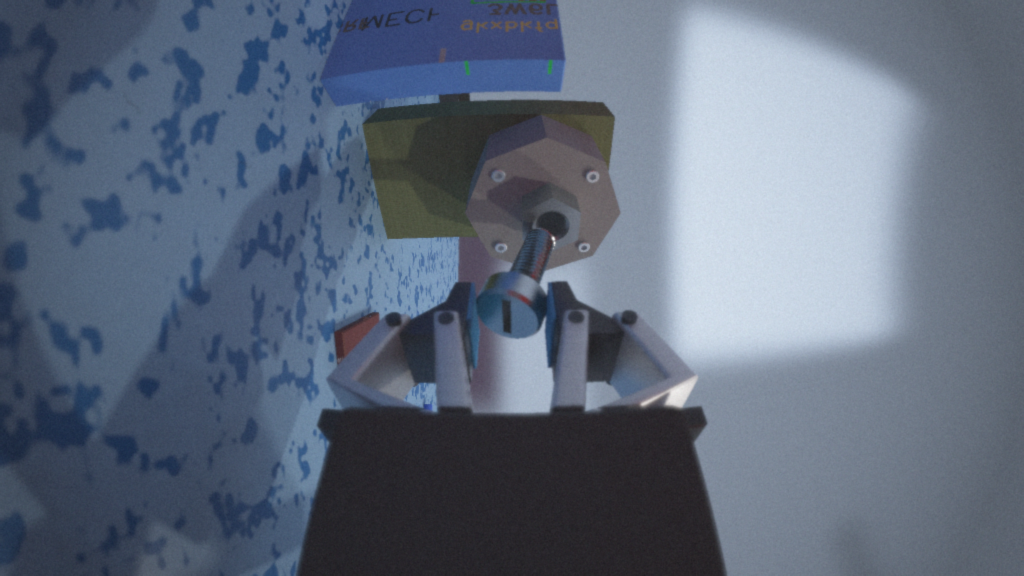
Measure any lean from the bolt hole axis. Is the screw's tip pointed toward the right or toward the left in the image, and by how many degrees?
Toward the right, 18°
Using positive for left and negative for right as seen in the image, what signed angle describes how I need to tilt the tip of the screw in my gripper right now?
18°
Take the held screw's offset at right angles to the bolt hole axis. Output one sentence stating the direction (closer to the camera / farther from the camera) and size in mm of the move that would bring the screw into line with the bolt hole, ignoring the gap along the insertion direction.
Move it 3.8 mm closer to the camera.
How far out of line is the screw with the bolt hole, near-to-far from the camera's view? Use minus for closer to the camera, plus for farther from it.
+3.8 mm
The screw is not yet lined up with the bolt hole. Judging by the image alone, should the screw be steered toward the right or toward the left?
Toward the right
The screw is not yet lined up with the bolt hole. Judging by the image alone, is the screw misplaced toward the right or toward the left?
Toward the left
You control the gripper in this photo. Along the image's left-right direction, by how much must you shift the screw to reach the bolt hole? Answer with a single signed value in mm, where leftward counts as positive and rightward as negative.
-4.7 mm
